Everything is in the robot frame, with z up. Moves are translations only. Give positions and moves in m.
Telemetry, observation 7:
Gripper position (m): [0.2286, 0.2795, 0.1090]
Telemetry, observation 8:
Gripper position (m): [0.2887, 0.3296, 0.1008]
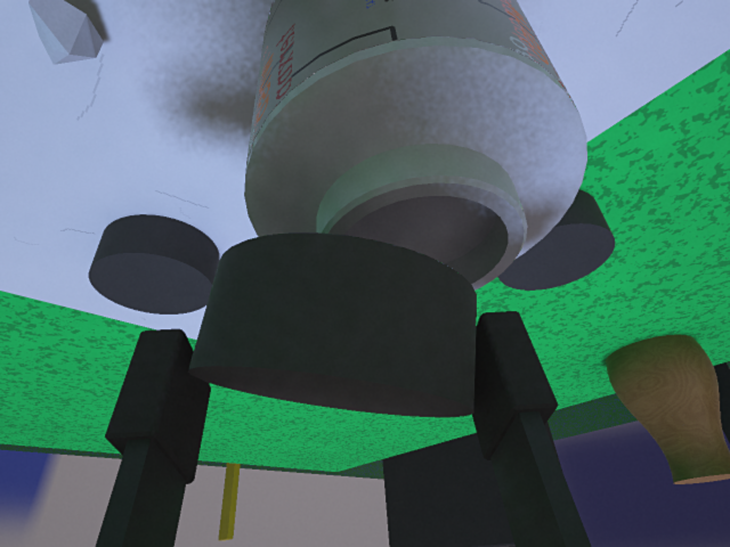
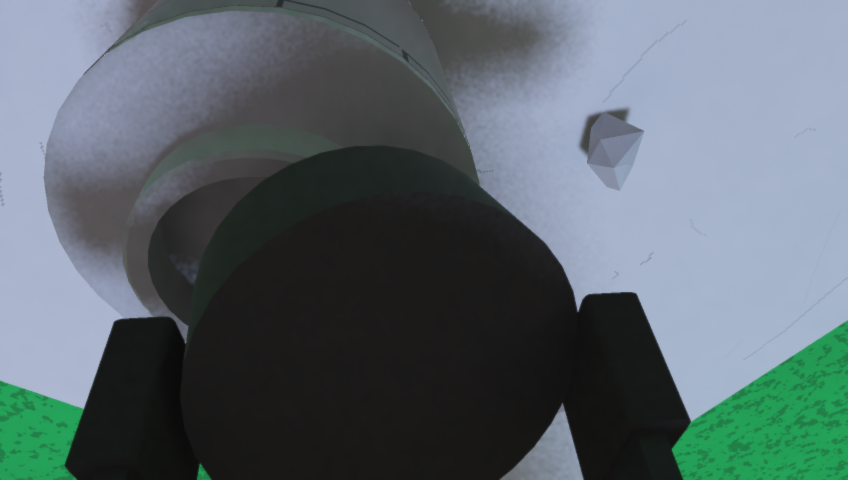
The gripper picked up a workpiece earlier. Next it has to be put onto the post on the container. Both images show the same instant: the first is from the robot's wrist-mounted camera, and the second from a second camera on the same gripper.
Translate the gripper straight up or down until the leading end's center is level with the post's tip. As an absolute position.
[0.2887, 0.3296, 0.0915]
